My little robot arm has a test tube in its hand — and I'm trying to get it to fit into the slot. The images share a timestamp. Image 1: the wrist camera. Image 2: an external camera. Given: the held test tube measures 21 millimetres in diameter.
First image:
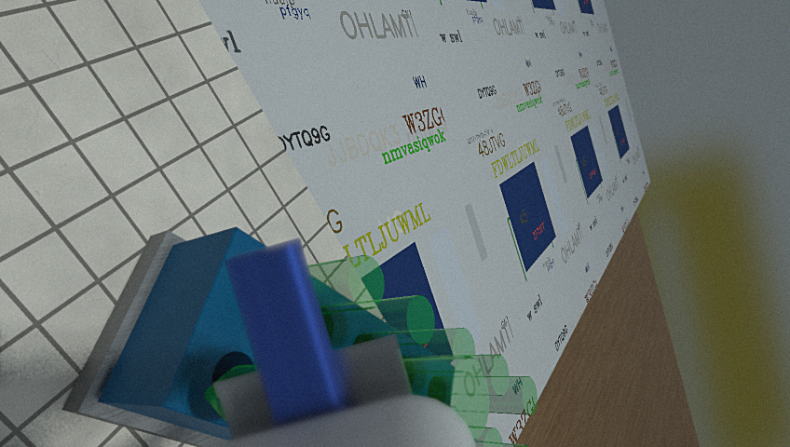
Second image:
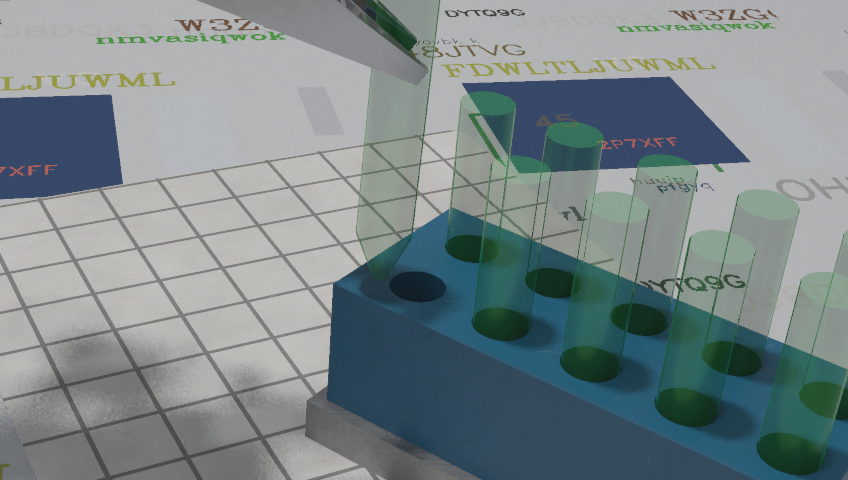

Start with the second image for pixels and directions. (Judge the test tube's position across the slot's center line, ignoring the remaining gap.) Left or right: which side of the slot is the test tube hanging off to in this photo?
left
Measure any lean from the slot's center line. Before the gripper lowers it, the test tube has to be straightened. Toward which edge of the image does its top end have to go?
Left
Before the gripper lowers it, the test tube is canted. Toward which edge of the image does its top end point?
Right
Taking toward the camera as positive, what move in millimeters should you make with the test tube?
-2.3 mm
